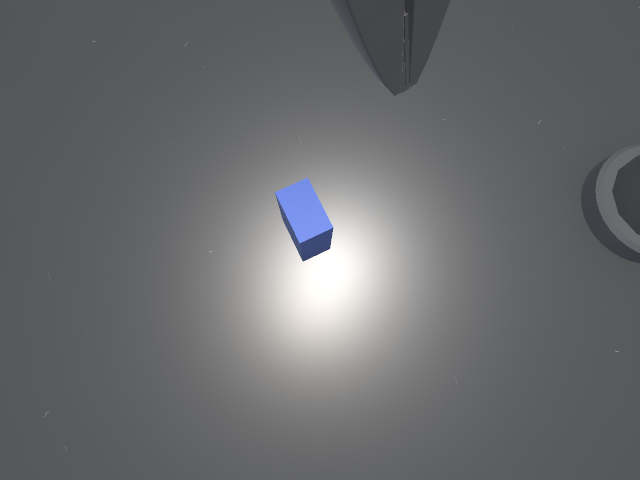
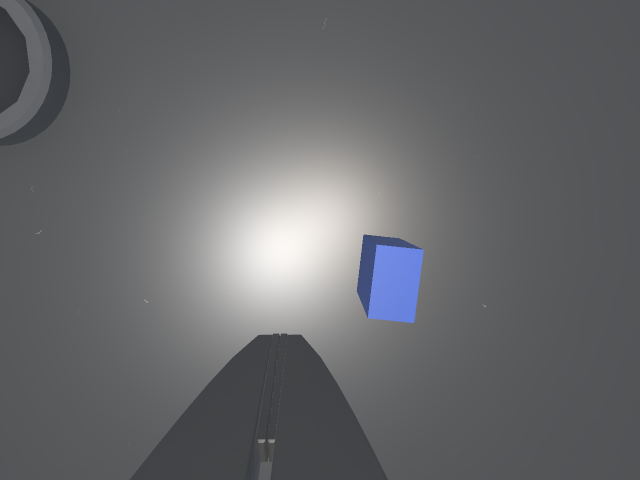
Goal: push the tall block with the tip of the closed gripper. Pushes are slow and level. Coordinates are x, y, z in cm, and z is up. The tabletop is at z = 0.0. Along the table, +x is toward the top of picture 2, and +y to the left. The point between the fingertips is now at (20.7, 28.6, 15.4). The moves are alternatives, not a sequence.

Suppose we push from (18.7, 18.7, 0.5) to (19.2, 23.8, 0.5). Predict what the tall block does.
It slides, and turns clockwise by about 45° (seen from above).

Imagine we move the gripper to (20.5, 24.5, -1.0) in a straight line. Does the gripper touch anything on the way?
Yes
